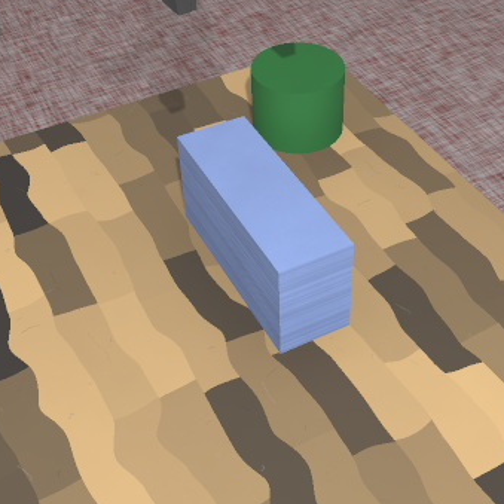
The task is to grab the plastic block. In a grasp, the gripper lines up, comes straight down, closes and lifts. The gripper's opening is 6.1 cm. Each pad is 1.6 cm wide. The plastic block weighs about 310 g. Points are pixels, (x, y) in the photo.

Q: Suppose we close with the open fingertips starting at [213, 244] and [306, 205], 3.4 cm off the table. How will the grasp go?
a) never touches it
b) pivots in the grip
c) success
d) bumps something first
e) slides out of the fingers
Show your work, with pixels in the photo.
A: Way in: clear.
The fingers overlap it by 2.8 cm from their tips.
Width at the pads: 4.3 cm
Once gripped, the pads press on it head-on.
Weight: about 310 g
Center of mass: [261, 228], 0.1 cm horizontally from the middle of where it's gripped
The pads can hold that.
Answer: c
